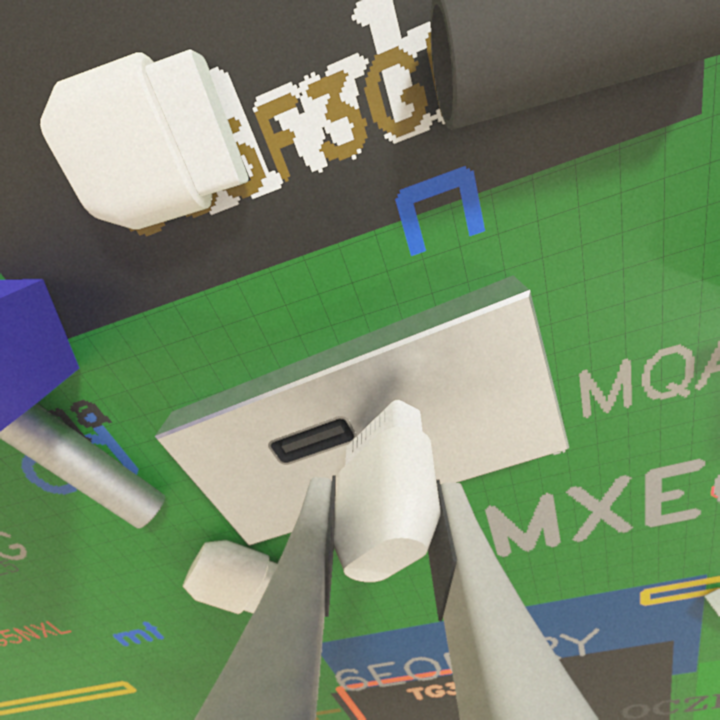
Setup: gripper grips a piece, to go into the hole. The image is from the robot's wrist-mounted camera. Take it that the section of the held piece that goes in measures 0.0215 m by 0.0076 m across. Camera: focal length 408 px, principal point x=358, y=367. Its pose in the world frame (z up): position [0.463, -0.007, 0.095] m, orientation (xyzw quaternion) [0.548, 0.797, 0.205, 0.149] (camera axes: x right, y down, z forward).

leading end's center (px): x=381, y=430
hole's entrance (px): x=312, y=441
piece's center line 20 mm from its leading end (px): x=382, y=506
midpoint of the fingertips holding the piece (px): x=383, y=507
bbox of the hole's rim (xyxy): [270, 418, 354, 462]
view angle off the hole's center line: 40 degrees
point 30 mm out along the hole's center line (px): x=295, y=540
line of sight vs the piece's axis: 49 degrees
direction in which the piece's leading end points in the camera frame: [0.03, -0.64, 0.77]
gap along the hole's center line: 5.2 mm
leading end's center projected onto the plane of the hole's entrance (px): x=380, y=417
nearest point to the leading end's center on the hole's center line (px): x=309, y=454
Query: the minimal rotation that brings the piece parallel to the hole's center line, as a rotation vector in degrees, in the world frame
[3, -10, 0]
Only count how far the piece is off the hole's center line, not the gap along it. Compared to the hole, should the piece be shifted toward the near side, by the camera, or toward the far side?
Toward the far side, 8.8 mm.
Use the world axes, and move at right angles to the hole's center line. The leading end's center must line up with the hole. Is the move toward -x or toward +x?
+x
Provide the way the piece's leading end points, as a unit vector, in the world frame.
[-0.18, -0.05, -0.98]
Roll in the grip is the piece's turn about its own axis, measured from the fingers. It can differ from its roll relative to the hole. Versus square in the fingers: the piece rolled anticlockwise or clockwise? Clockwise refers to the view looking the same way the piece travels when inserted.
clockwise
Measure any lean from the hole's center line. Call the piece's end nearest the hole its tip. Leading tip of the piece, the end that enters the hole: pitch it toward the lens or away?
Away
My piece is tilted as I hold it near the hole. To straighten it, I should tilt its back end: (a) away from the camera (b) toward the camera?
b
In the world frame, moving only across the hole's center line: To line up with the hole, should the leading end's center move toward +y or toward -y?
-y
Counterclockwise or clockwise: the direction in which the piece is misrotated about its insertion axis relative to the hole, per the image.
counterclockwise
